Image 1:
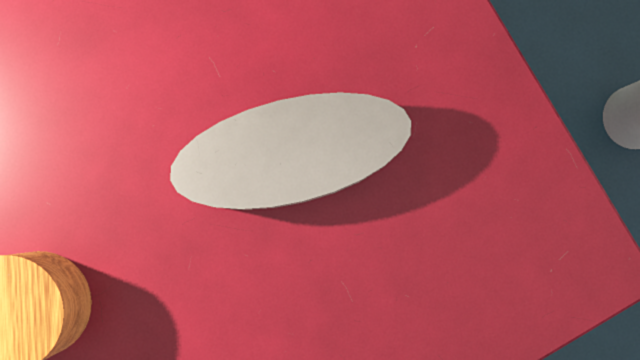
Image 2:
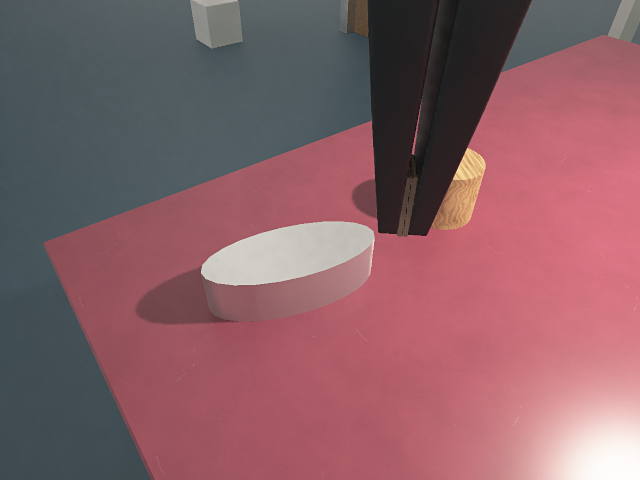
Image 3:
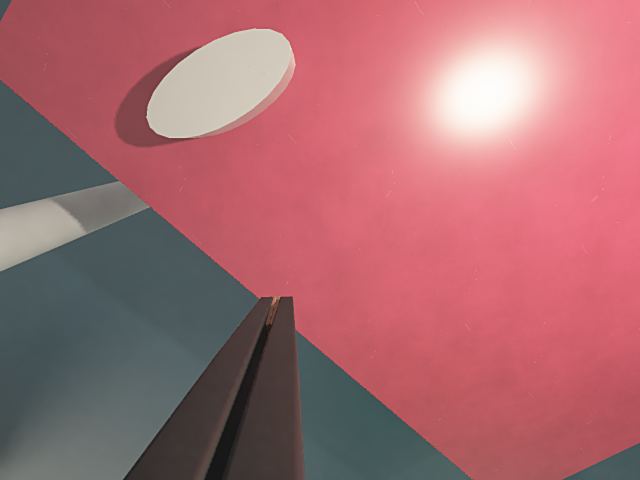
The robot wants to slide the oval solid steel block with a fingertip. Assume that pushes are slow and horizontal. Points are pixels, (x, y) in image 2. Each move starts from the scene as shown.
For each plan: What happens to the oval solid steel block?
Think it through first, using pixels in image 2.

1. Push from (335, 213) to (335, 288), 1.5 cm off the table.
Center of mass: (292, 269)
Looking along the push, its line passes 3.8 cm left of the center of mass.
Pushing on the left turns it clockwise.
Answer: It slides, and turns clockwise by about 40° (seen from above).

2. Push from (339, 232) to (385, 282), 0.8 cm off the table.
Center of mass: (292, 269)
Looking along the push, its line passes 7.0 cm left of the center of mass.
Pushing on the left turns it clockwise.
Answer: It slides, and turns clockwise by about 30° (seen from above).

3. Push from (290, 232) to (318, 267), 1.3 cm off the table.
Center of mass: (292, 269)
Looking along the push, its line passes 2.6 cm left of the center of mass.
Pushing on the left turns it clockwise.
Answer: It slides, and turns clockwise by about 30° (seen from above).

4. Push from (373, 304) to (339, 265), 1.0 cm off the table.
Center of mass: (292, 269)
Looking along the push, its line passes 4.5 cm right of the center of mass.
Pushing on the right turns it counterclockwise.
Answer: It slides, and turns counterclockwise by about 25° (seen from above).

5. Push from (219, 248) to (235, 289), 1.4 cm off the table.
Center of mass: (292, 269)
Looking along the push, its line passes 5.0 cm right of the center of mass.
Pushing on the right turns it counterclockwise.
Answer: It slides, and turns counterclockwise by about 25° (seen from above).

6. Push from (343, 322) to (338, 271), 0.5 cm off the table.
Center of mass: (292, 269)
Looking along the push, its line passes 4.2 cm right of the center of mass.
Pushing on the right turns it counterclockwise.
Answer: It slides, and turns counterclockwise by about 30° (seen from above).
